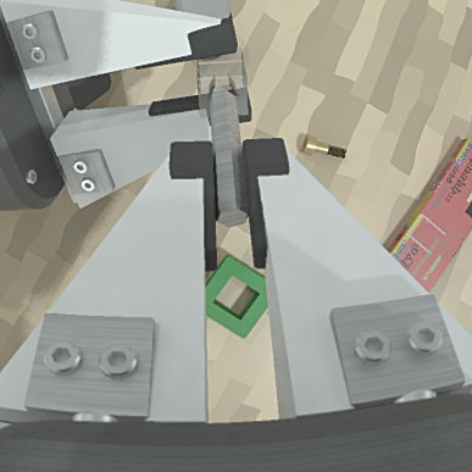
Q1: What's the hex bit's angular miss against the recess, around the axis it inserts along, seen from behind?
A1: 17 degrees counterclockwise
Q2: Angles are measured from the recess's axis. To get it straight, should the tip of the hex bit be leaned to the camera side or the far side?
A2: Lean it 9° to the far side.
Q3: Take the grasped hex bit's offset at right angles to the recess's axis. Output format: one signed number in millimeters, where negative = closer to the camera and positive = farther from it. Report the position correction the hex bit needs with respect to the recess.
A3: 2.9
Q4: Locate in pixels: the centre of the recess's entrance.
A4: (223, 97)
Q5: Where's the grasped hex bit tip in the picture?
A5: (222, 99)
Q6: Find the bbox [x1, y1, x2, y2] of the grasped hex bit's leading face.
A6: [211, 90, 233, 108]
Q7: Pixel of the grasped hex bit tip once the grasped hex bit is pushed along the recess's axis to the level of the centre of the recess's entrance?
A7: (221, 88)
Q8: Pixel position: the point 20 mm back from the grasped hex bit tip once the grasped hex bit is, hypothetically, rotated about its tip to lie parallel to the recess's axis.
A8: (225, 137)
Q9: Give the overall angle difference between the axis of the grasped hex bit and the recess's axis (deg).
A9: 9
